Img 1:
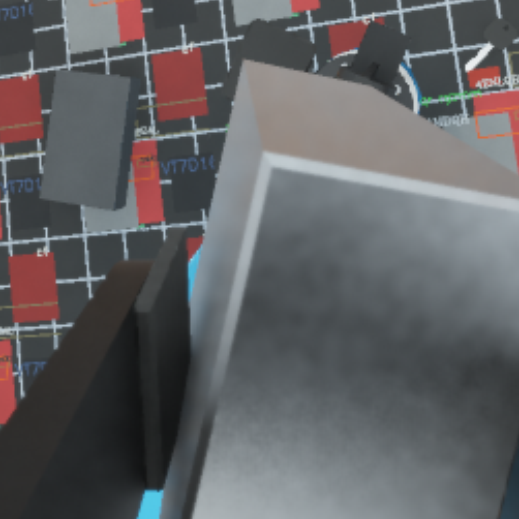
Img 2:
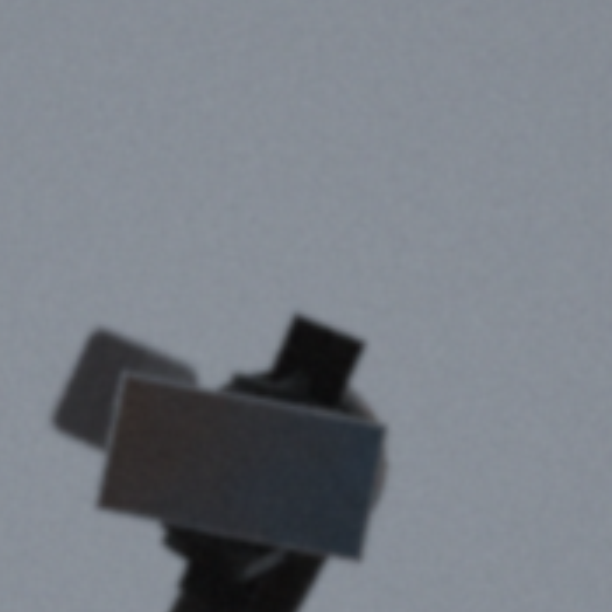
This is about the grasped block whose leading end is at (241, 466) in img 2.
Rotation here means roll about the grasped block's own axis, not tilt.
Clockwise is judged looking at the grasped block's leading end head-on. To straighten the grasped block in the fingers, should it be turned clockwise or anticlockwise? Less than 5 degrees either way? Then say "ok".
clockwise
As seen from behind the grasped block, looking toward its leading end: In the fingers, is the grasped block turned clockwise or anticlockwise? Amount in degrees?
12 degrees clockwise
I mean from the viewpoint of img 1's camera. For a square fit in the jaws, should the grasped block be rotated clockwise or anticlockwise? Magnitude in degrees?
12 degrees anticlockwise
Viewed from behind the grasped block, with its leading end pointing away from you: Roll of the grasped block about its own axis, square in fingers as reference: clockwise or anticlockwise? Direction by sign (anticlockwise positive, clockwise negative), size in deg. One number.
-12
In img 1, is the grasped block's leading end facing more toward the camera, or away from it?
away
